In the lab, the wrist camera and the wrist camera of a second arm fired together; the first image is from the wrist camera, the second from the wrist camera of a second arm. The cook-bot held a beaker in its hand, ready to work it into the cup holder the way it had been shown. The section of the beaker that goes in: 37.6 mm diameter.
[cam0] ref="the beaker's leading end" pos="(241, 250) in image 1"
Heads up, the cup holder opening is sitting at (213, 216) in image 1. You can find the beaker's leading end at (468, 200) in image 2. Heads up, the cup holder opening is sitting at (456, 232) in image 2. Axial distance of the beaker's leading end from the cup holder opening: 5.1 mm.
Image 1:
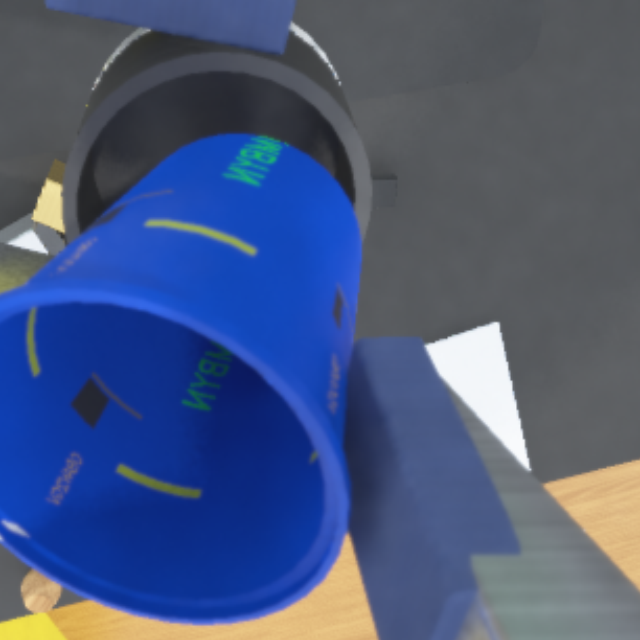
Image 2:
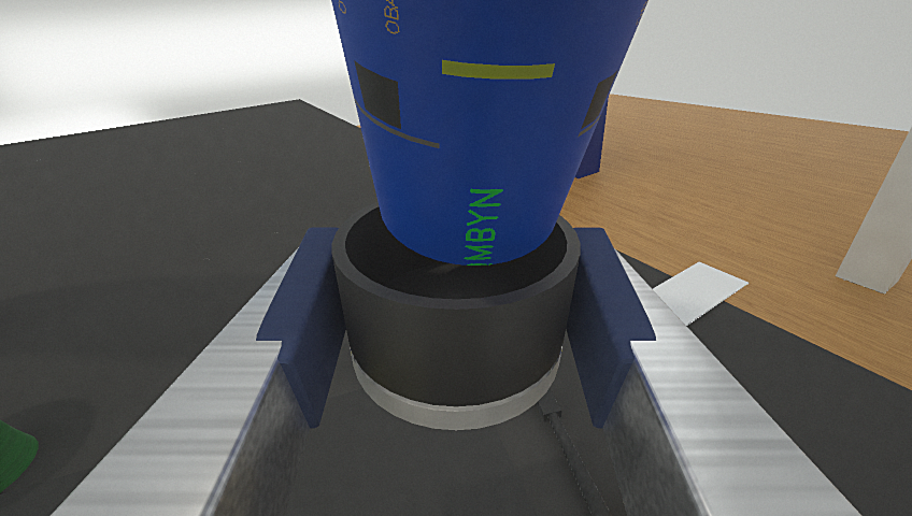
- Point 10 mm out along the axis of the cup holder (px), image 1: (213, 245)
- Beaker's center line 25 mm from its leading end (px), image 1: (198, 334)
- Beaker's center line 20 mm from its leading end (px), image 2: (475, 111)
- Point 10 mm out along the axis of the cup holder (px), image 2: (456, 187)
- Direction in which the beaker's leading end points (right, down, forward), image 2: [-0.04, 0.69, 0.73]
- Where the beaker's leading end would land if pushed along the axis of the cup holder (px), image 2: (468, 221)
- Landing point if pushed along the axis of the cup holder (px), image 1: (240, 235)
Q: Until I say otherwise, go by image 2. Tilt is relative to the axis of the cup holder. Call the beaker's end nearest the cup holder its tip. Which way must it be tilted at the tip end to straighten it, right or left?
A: right
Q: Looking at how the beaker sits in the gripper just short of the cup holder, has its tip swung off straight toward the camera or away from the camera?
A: Its tip has swung 15° away from the camera.
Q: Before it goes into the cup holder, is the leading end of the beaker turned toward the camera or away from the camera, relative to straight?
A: away
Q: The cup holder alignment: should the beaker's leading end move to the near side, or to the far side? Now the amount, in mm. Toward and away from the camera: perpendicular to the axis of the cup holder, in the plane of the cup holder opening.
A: 5.2 mm to the near side
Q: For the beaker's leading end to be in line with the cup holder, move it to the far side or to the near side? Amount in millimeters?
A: 5.2 mm to the near side
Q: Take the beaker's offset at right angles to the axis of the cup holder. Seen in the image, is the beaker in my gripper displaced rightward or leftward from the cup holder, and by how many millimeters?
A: Rightward, 2.6 mm
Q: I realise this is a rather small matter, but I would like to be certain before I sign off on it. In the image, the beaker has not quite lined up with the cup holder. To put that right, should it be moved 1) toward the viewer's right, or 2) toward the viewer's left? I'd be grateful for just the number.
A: 2
